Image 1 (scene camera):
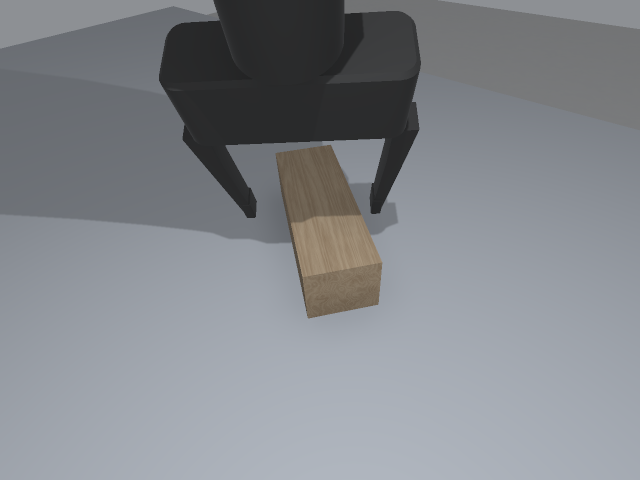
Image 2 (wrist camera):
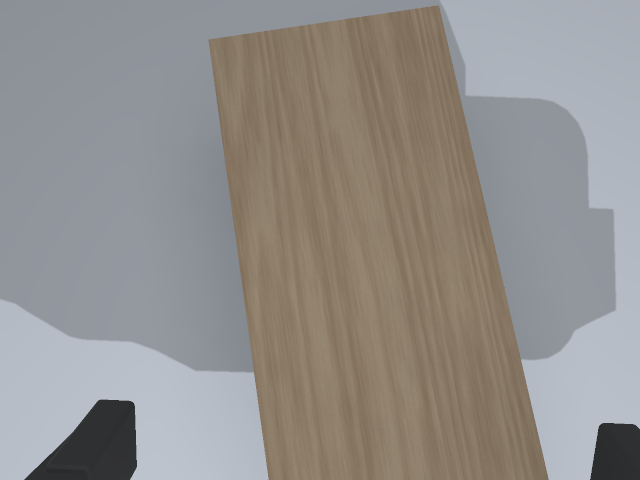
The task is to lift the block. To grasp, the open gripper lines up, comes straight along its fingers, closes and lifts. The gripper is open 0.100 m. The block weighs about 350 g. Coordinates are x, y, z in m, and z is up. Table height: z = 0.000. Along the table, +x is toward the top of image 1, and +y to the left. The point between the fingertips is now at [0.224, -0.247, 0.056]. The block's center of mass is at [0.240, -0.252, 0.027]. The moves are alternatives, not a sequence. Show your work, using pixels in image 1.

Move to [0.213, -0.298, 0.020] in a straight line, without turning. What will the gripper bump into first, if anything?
Path of the gripper's tip: [312, 207] to [370, 243]
Height above the table: 0.056 m to 0.020 m
After 0.035 m, a finger hits the block at [290, 221].
Answer: The block

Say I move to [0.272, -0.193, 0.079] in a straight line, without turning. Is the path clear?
Path of the gripper's tip: [312, 207] to [254, 158]
Height above the table: 0.056 m to 0.079 m
Nothing is in the way.
Answer: Yes.

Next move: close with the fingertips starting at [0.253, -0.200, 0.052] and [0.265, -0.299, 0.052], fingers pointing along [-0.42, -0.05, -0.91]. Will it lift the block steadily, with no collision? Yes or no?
Open fingertips: [264, 193] and [368, 181]
Their height above the table: 0.052 m
Way in: clear.
The fingers overlap it by 0.004 m from their tips.
Width at the pads: 0.061 m
Once gripped, the pads press on it about 5° from head-on.
Weight: about 350 g
Center of mass: [320, 219]
The pads can hold that.
Answer: Yes

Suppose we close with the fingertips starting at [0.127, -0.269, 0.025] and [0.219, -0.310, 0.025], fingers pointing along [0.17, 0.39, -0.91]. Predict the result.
Open fingertips: [342, 319] and [383, 234]
Their height above the table: 0.025 m
Way in: clear.
The fingers overlap it by 0.032 m from their tips.
They meet a corner or a slope.
That's too steep for friction to hold.
Answer: It slips out as the fingers close.

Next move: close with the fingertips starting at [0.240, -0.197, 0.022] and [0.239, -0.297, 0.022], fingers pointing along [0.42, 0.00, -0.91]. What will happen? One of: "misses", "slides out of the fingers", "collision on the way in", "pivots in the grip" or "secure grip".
Open fingertips: [264, 226] and [367, 222]
Their height above the table: 0.022 m
Way in: clear.
The fingers overlap it by 0.038 m from their tips.
Width at the pads: 0.066 m
Once gripped, the pads press on it about 10° from head-on.
Weight: about 350 g
Center of mass: [320, 219]
The pads can hold that.
Answer: secure grip

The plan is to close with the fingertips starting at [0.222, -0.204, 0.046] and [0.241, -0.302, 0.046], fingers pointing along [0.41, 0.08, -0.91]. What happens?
Open fingertips: [266, 219] and [373, 201]
Their height above the table: 0.046 m
Way in: clear.
The fingers overlap it by 0.012 m from their tips.
Width at the pads: 0.060 m
Once gripped, the pads press on it head-on.
Weight: about 350 g
Center of mass: [320, 219]
The pads can hold that.
Answer: It's held firmly, and lifts cleanly.
